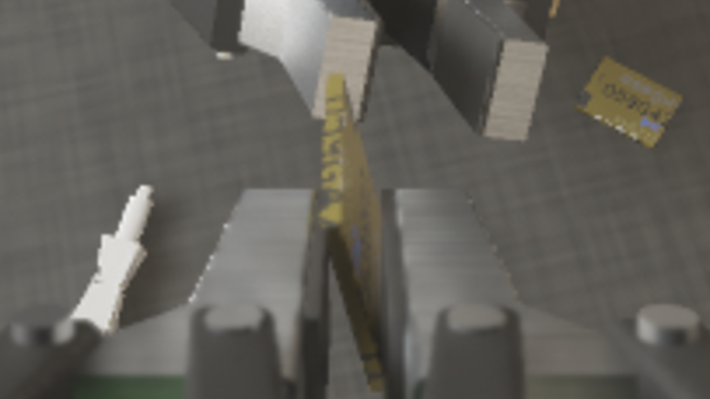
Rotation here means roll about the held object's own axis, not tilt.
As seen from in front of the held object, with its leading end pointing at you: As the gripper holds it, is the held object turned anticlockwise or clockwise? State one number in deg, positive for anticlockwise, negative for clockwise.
-13
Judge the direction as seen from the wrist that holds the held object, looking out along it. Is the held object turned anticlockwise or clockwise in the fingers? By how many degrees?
Anticlockwise, 13 degrees
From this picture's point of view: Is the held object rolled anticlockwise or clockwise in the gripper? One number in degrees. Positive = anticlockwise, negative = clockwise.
+13
